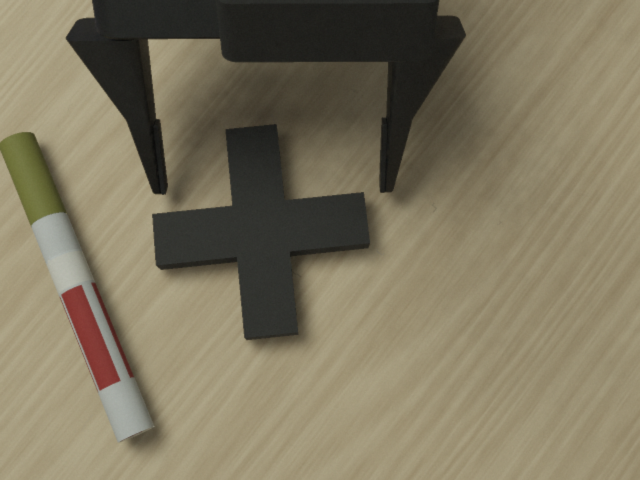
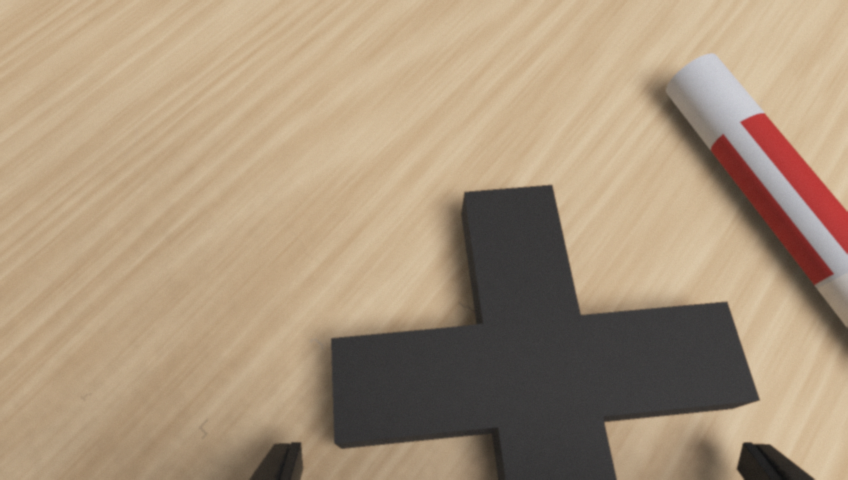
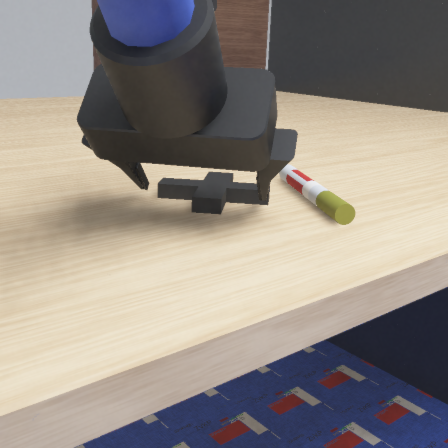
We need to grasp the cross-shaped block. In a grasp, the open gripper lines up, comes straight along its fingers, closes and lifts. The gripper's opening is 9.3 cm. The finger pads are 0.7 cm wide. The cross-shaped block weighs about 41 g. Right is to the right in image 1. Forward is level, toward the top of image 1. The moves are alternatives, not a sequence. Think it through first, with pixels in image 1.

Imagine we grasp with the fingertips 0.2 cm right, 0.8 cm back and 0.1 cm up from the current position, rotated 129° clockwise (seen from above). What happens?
Open fingertips: [210, 291] and [343, 128]
Their height above the table: 1.0 cm
Way in: clear.
The fingers overlap it by 0.7 cm from their tips.
They meet a corner or a slope.
That's too steep for friction to hold.
Answer: It slips out of the fingers as they lift.

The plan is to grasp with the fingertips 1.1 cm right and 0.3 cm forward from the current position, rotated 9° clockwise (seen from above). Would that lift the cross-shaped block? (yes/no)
Open fingertips: [193, 168] and [403, 198]
Their height above the table: 0.9 cm
Way in: clear.
The fingers overlap it by 0.8 cm from their tips.
Width at the pads: 6.1 cm
Once gripped, the pads press on it about 15° from head-on.
Weight: about 41 g
Center of mass: [261, 231]
The pads can hold that.
Answer: yes

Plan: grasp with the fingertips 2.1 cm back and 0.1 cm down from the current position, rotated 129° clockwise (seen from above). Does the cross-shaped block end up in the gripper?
Open fingertips: [203, 321] and [337, 156]
Their height above the table: 0.8 cm
Way in: clear.
The fingers overlap it by 0.9 cm from their tips.
They meet a corner or a slope.
That's too steep for friction to hold.
Answer: No.

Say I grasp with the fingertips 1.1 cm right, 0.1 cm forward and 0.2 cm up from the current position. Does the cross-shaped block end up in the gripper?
Open fingertips: [192, 187] and [405, 185]
Their height above the table: 1.1 cm
Way in: clear.
The fingers overlap it by 0.5 cm from their tips.
Width at the pads: 2.3 cm
Once gripped, the pads press on it about 10° from head-on.
Weight: about 41 g
Center of mass: [261, 231]
The pads can hold that.
Answer: Yes

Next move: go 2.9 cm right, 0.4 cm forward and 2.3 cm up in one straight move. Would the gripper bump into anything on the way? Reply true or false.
Path of the gripper's tip: [273, 190] to [340, 166]
Height above the table: 0.9 cm to 3.3 cm
Nothing is in the way.
Answer: false
